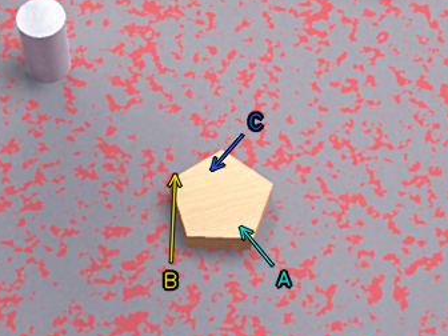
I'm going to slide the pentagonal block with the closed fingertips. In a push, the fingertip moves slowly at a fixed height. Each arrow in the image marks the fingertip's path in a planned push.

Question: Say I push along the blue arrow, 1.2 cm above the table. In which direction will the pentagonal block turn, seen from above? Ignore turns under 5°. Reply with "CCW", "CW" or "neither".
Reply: CCW
